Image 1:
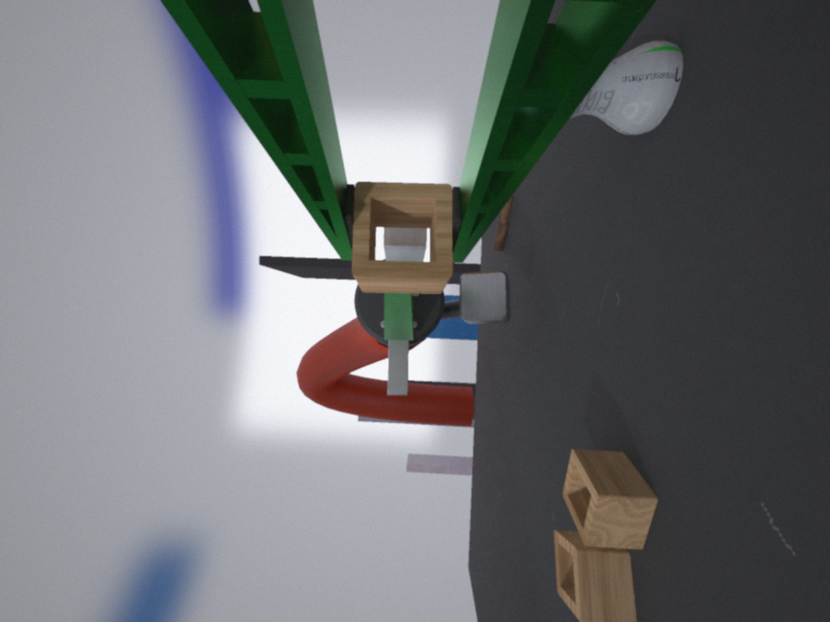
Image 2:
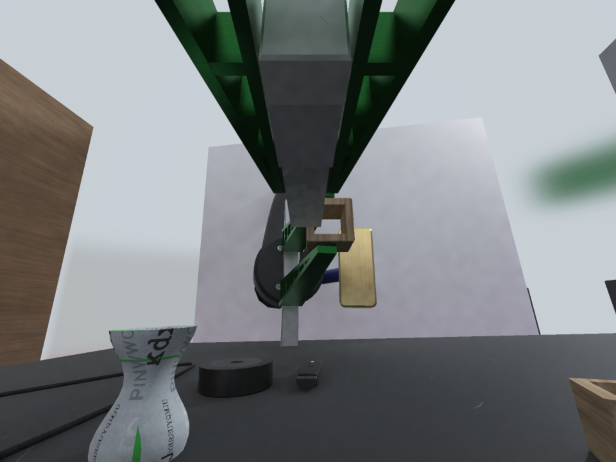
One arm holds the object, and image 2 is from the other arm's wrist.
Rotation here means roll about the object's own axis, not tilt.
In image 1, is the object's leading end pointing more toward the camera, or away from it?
away
